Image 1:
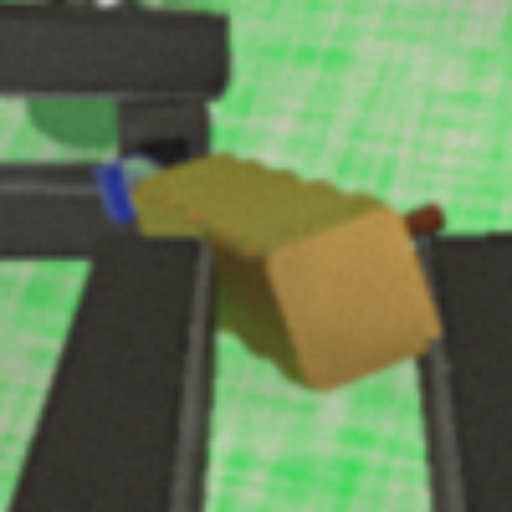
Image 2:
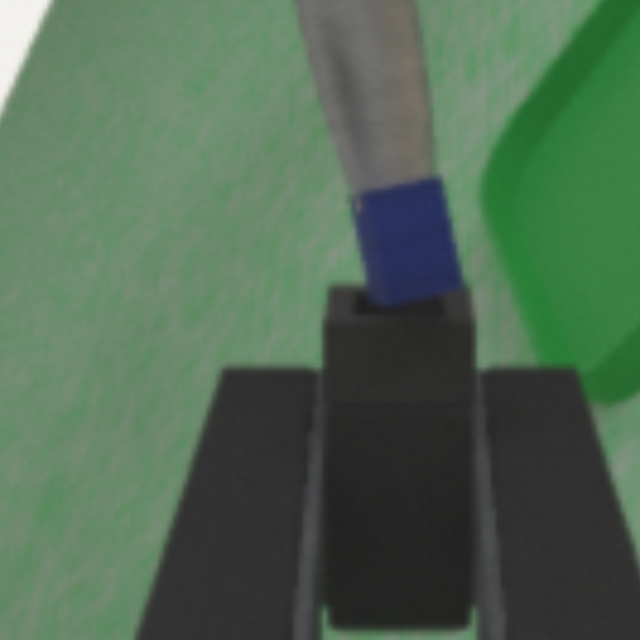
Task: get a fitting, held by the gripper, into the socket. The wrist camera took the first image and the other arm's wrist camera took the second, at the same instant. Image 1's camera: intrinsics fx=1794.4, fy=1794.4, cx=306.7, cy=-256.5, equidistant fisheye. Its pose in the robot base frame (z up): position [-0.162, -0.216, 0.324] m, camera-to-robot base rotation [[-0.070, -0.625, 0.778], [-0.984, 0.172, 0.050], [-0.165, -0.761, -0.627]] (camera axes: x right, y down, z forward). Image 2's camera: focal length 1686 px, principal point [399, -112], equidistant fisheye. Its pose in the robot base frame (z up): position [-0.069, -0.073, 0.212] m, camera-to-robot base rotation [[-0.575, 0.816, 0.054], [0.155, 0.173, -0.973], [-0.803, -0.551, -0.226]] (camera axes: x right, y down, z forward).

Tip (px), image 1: [122, 183]
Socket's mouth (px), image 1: [166, 165]
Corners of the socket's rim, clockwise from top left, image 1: [137, 140], [193, 138], [195, 191], [140, 193]
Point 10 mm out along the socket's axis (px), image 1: [170, 193]
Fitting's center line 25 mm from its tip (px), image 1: [166, 206]
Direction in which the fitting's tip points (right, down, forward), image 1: [-0.27, 0.15, 0.95]
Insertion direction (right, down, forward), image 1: [-0.12, -0.06, 0.99]
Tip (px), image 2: [417, 295]
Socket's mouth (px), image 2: [399, 302]
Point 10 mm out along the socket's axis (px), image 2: [399, 165]
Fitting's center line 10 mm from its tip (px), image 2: [387, 152]
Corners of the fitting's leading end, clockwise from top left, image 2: [370, 302], [443, 285], [465, 288], [389, 306]
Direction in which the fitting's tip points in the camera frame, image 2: [0.20, 0.97, -0.15]
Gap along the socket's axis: 1.8 mm
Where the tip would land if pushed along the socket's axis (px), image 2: [417, 321]
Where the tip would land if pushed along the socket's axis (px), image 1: [122, 178]
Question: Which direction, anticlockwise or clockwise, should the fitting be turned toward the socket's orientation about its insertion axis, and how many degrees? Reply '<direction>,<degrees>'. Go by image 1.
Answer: clockwise,15
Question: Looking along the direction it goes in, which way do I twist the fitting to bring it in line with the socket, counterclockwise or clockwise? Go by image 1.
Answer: Twist it 15° clockwise.
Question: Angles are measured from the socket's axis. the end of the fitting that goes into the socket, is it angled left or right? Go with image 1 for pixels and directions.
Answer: left
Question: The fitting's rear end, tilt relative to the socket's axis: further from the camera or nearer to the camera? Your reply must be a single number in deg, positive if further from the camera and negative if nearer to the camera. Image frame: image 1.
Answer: -11
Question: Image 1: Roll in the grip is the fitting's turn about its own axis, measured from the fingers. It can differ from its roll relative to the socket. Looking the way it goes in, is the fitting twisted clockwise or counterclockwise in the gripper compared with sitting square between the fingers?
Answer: It's twisted counterclockwise in the gripper.
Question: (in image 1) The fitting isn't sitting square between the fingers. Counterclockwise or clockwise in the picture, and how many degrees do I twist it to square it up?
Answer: Clockwise, 18°
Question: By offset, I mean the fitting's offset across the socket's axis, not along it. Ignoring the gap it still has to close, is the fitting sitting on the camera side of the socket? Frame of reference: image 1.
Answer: No
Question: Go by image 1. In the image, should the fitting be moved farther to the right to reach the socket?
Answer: Yes
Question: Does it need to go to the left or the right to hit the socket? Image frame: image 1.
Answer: right
